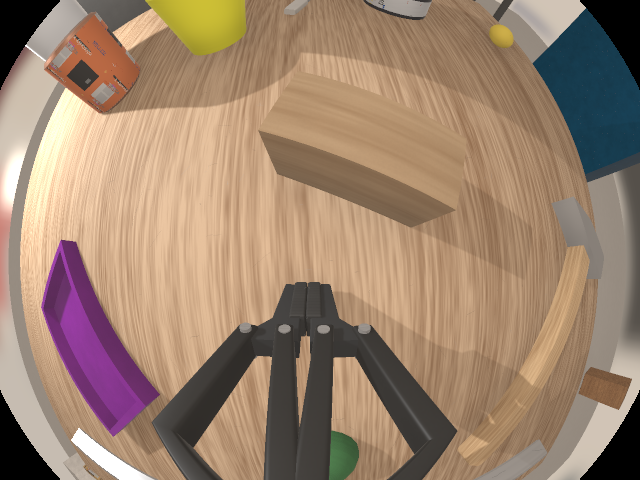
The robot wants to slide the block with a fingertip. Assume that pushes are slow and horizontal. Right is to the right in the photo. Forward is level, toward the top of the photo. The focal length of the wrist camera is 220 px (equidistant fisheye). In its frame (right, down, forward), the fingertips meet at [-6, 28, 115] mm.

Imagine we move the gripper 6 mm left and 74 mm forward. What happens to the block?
It slides, and turns clockwise by about 20° (seen from above).

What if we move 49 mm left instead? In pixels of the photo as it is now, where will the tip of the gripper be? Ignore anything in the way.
[223, 288]

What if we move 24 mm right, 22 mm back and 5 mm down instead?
[350, 327]
